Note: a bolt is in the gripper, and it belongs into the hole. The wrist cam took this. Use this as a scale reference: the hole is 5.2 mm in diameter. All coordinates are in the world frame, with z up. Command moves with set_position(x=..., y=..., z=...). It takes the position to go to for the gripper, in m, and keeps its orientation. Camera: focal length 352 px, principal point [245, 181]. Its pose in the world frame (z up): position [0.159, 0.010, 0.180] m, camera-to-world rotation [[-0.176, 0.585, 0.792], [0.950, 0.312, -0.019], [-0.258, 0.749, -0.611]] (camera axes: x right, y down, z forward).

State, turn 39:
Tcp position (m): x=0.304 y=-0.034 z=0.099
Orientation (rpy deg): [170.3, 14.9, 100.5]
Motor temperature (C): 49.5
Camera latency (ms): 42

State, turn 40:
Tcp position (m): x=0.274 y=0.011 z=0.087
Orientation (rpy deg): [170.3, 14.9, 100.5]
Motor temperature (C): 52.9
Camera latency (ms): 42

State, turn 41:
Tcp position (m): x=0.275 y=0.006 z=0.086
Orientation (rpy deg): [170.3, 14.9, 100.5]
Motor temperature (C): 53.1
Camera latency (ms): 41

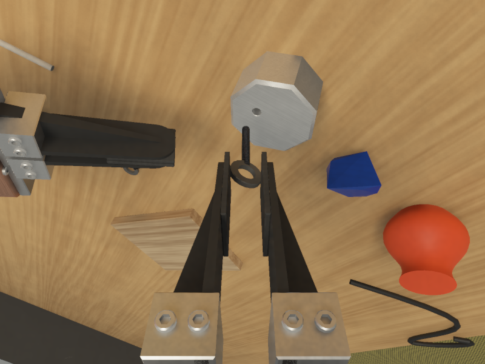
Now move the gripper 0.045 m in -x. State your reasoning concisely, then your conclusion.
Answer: Now at x=0.275 y=0.006 z=0.086
Move by x=-0.045 y=0.000 z=0.000
x: 0.275 - 0.045 = 0.230
y: 0.006 + 0.000 = 0.006
z: 0.086 + 0.000 = 0.086
Answer: set_position(x=0.230, y=0.006, z=0.086)
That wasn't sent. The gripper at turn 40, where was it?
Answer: x=0.274 y=0.011 z=0.087
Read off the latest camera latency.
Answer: 41 ms
